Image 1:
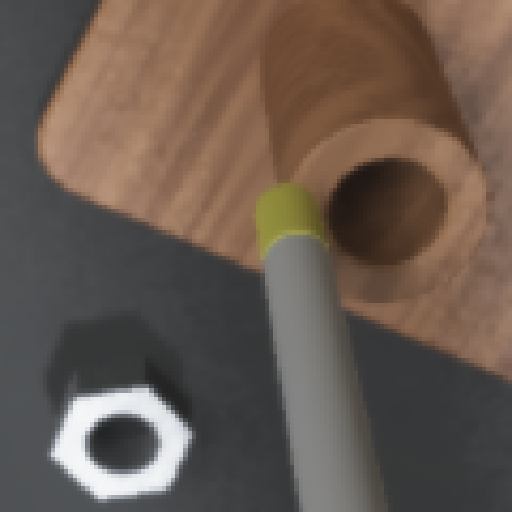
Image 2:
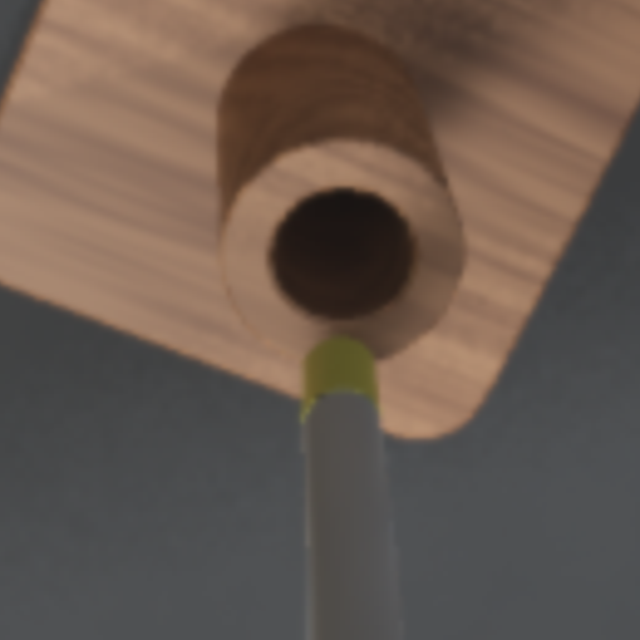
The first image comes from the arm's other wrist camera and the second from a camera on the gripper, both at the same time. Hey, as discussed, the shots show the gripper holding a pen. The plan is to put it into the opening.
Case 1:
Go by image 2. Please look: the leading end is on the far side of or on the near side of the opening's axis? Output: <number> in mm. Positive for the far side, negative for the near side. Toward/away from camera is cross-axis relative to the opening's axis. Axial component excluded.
12.3

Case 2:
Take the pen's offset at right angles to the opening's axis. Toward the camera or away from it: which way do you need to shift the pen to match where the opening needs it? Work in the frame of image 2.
Toward

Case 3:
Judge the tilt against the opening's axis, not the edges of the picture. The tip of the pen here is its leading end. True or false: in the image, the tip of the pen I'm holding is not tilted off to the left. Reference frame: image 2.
True
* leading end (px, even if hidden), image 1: [286, 209]
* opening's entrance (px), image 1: [388, 214]
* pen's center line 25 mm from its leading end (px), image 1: [305, 309]
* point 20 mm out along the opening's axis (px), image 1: [410, 297]
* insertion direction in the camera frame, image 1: [-0.06, -0.53, 0.84]
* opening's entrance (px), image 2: [343, 256]
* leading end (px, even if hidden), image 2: [338, 367]
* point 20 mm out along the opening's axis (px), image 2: [356, 333]
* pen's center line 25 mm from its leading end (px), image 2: [346, 476]
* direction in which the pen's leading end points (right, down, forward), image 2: [0.03, -0.47, 0.88]
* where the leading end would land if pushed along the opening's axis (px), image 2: [338, 366]
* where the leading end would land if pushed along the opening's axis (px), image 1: [286, 208]
